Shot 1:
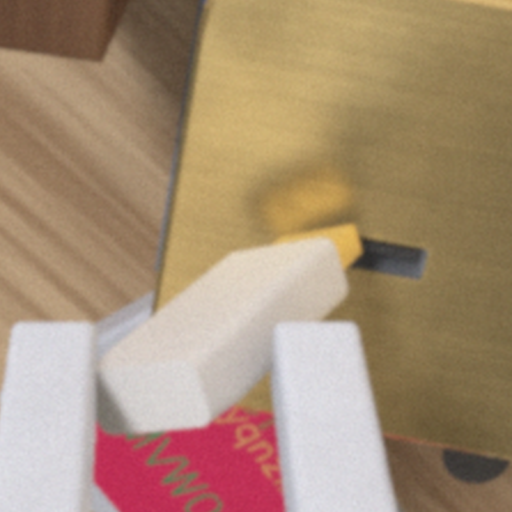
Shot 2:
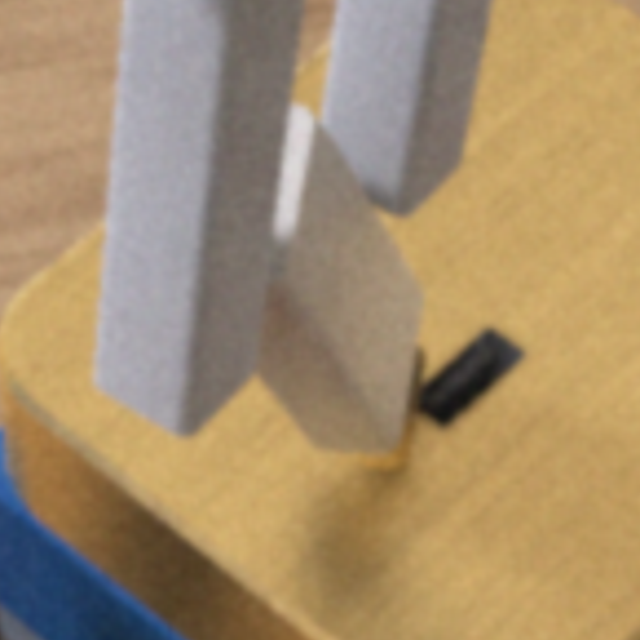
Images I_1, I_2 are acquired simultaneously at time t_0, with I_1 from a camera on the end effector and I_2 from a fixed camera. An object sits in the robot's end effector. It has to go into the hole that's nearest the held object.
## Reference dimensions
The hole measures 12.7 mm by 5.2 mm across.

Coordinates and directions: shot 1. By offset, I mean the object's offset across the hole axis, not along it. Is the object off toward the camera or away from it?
toward

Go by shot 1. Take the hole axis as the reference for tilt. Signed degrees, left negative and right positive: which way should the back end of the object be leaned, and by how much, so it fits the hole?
+21°

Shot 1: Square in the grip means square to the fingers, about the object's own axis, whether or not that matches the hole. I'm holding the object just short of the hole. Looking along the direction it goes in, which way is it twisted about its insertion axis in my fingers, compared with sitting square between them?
Counterclockwise

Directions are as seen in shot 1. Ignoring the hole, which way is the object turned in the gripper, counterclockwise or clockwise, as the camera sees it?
It's turned counterclockwise in the gripper.

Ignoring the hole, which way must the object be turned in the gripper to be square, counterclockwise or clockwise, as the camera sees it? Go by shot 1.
It must be turned clockwise in the gripper.

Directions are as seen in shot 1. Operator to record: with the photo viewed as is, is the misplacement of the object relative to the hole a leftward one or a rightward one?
Leftward

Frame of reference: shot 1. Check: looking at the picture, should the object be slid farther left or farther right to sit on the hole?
Farther right

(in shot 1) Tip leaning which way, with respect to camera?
Away from the camera.

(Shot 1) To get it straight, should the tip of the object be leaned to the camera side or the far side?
Lean it 5° to the camera side.

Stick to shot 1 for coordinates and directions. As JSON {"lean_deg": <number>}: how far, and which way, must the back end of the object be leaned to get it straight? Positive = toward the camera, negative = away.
{"lean_deg": -5}

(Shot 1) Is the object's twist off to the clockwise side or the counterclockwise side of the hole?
counterclockwise

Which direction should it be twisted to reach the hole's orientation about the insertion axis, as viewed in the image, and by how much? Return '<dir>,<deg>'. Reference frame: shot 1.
clockwise,30
